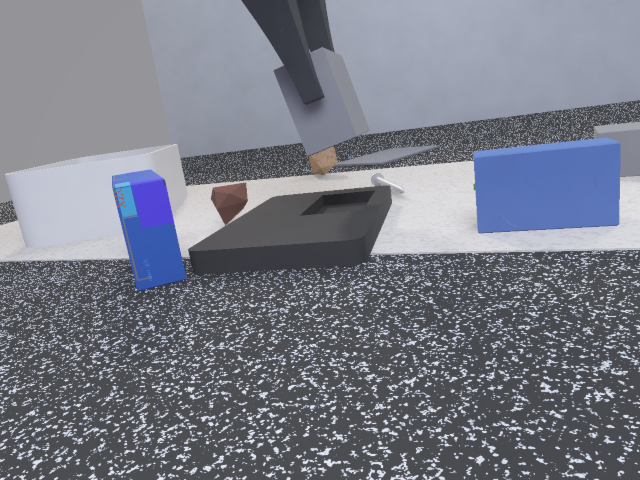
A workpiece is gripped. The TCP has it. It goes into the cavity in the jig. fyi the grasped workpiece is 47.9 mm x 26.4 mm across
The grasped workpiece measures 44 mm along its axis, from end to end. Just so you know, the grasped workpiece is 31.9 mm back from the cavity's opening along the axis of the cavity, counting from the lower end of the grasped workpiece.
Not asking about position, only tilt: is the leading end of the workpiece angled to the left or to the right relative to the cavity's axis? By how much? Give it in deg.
14° right
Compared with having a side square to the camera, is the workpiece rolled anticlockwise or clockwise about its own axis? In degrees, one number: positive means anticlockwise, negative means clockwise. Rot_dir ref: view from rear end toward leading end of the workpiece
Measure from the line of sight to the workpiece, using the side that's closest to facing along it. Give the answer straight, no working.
-12
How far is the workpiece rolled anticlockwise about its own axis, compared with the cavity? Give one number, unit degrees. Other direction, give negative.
0
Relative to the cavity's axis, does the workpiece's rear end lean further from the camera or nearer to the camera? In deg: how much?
3° further
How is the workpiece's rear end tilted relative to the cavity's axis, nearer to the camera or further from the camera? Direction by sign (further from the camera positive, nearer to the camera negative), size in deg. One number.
3
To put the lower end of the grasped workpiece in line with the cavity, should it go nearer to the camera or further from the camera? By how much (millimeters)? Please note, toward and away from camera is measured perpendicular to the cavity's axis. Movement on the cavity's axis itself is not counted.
Hard to tell from this view: somewhere between 6.0 mm nearer and 7.0 mm further. I'd look again from closer, or from another side.
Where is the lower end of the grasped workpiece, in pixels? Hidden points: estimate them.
[341, 142]
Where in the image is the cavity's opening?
[340, 201]
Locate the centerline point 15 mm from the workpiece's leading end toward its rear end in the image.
[330, 115]
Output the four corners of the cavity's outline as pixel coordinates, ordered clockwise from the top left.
[298, 215], [322, 195], [375, 190], [362, 210]
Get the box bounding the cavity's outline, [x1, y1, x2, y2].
[298, 190, 375, 215]
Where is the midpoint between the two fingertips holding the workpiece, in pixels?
[325, 93]
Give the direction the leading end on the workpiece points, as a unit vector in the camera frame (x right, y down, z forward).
[0.37, 0.91, 0.18]
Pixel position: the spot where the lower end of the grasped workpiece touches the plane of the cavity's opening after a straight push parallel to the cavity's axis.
[348, 201]
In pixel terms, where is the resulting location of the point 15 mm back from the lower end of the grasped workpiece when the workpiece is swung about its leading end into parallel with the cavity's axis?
[337, 113]
